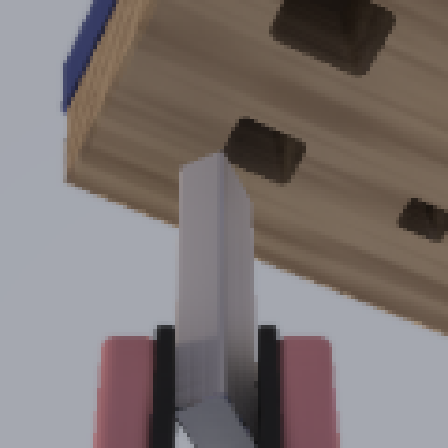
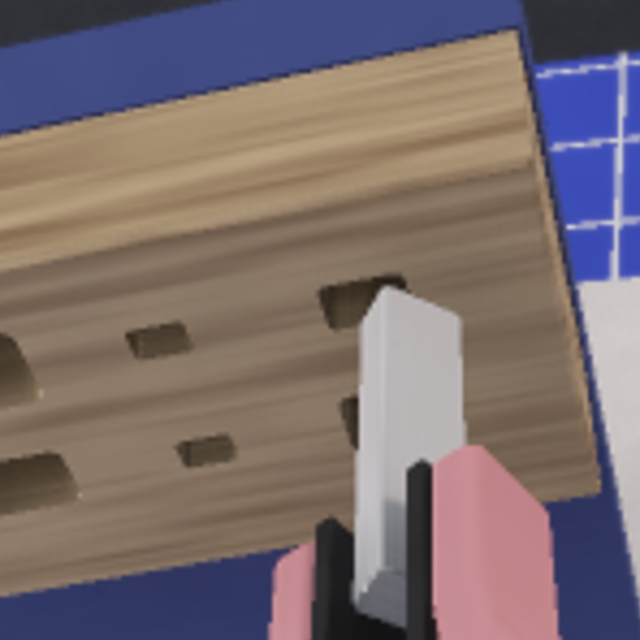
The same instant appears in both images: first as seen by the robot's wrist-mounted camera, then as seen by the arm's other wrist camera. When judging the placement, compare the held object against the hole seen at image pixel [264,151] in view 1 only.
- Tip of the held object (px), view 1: (216, 186)
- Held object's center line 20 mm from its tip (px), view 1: (216, 294)
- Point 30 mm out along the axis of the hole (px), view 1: (286, 278)
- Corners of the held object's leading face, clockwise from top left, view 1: (177, 166), (222, 148), (254, 206), (210, 223)
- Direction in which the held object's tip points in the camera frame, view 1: [0.00, -0.68, 0.74]
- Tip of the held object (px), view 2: (411, 320)
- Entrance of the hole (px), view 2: (365, 302)
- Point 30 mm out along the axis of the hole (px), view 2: (372, 517)
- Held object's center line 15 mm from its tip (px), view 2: (411, 412)
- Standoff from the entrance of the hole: 7.6 mm
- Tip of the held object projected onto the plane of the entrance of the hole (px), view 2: (408, 269)
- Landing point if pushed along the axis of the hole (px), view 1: (212, 157)

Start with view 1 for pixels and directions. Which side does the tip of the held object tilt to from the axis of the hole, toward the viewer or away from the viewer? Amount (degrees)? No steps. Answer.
Toward, 7°

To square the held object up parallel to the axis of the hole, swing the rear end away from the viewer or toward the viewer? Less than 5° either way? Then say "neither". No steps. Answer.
Toward

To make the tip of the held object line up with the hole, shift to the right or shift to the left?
Right

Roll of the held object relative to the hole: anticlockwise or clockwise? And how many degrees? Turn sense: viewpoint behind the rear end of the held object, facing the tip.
Clockwise, 39°

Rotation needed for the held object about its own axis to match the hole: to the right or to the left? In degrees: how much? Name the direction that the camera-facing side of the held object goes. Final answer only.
Left, 39°

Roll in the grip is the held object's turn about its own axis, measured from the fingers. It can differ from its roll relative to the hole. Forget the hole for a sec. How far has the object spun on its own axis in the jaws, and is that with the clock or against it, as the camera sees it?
25 degrees against the clock

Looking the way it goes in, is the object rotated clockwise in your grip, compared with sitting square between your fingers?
No

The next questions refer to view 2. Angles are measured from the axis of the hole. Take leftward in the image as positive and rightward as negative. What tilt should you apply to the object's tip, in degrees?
2°

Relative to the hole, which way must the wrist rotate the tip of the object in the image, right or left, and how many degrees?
Left, 2 degrees

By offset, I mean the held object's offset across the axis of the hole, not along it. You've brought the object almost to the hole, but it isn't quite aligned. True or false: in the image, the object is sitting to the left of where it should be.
False

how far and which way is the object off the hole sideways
4.5 mm right

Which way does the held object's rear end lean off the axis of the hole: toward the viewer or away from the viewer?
Toward
